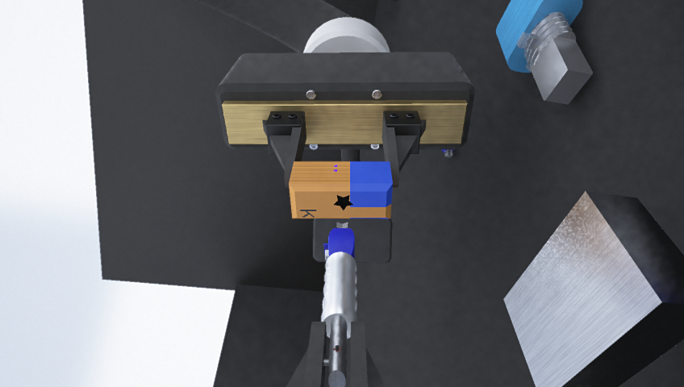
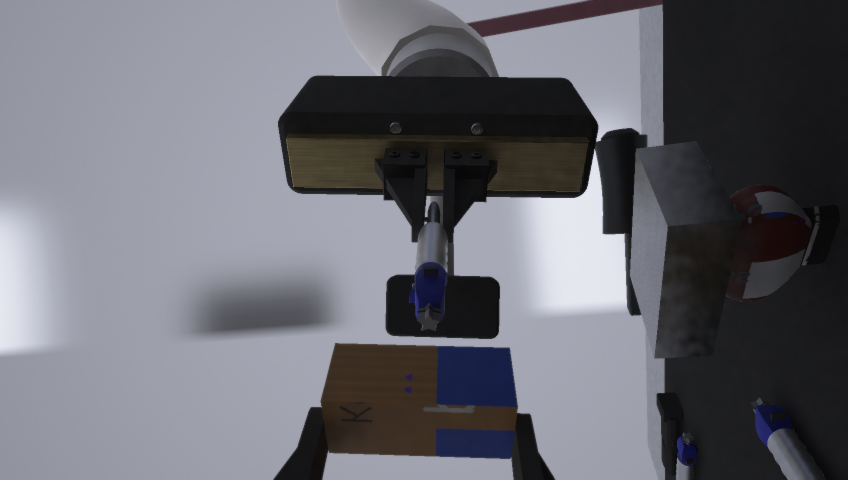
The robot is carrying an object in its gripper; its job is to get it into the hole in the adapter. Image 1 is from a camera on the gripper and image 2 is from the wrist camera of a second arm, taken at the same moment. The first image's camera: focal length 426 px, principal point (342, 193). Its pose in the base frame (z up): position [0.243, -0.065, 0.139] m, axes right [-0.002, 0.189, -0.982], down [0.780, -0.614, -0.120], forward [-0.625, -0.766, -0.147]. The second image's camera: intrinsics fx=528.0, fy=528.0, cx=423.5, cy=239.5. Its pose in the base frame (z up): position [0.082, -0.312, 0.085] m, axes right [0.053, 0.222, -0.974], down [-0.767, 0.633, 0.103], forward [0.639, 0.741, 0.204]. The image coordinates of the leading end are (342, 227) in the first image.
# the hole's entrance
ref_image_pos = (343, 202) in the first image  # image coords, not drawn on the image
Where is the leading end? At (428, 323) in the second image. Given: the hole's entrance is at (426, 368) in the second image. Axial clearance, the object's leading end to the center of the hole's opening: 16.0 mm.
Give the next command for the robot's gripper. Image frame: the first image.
It's lined up and straight, so slide it straight in.
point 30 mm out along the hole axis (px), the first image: (341, 253)
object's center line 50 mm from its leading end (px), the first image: (338, 346)
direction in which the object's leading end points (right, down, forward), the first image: [0.02, -0.56, 0.83]
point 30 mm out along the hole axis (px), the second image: (430, 291)
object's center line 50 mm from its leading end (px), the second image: (433, 226)
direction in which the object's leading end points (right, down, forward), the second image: [-0.04, 0.54, -0.84]
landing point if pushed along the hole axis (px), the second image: (426, 368)
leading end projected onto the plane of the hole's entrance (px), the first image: (343, 202)
